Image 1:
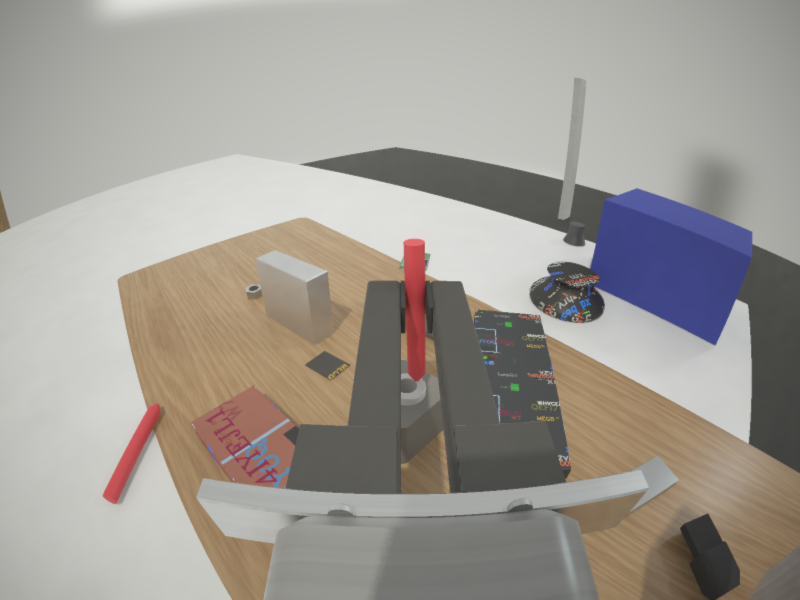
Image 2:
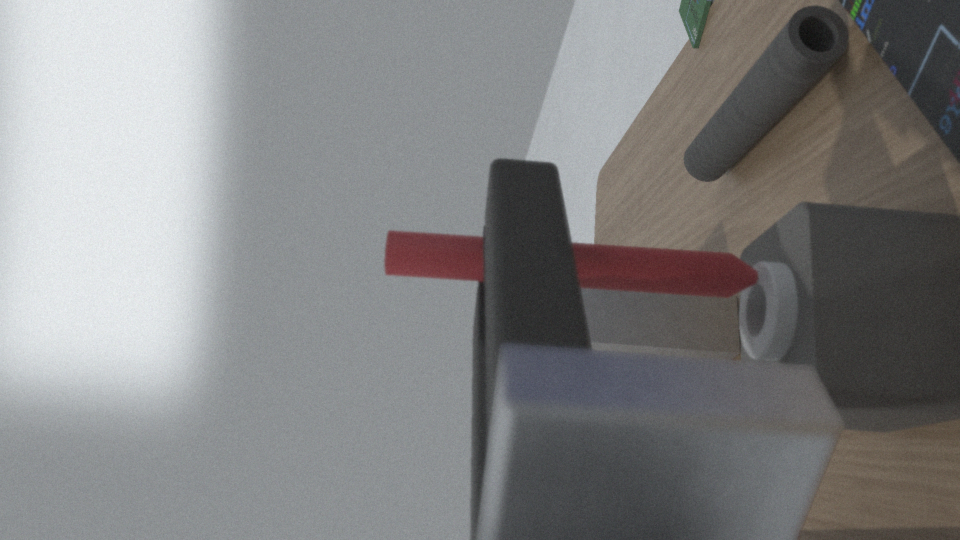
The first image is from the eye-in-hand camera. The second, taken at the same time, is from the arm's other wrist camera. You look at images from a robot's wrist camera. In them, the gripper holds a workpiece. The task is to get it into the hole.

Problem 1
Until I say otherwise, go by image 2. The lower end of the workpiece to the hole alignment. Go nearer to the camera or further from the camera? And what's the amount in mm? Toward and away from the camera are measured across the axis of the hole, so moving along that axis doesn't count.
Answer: Nearer, 1 mm

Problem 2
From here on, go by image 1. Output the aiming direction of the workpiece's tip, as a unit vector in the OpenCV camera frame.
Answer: [0.04, 0.88, 0.48]

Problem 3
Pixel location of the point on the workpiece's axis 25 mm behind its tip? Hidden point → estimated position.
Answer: [416, 334]

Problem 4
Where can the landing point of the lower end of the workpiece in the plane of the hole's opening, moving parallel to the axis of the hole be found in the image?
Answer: [416, 380]

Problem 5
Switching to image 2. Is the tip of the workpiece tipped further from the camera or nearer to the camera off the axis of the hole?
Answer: Nearer

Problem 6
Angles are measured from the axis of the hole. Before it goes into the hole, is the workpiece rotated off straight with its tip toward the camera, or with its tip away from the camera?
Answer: It's rotated with its tip toward the camera.

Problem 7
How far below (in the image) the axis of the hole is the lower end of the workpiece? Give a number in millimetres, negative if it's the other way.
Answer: -6

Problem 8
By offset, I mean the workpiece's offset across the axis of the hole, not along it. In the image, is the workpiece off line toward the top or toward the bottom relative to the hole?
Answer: Toward the top

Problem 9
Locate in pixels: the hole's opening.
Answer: [755, 310]

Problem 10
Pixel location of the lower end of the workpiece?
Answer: [756, 277]

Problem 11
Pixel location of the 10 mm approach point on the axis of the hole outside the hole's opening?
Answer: [700, 305]

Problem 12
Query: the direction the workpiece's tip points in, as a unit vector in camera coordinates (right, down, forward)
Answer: [1.00, 0.07, -0.01]

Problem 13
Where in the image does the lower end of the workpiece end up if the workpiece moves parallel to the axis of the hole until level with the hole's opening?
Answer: [757, 277]

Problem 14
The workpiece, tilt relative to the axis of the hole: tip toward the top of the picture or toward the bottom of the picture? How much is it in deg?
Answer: Up, 0.7°

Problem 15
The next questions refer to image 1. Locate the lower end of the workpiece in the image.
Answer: [416, 380]

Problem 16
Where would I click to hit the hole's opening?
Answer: [406, 385]

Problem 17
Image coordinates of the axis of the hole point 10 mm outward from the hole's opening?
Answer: [406, 369]
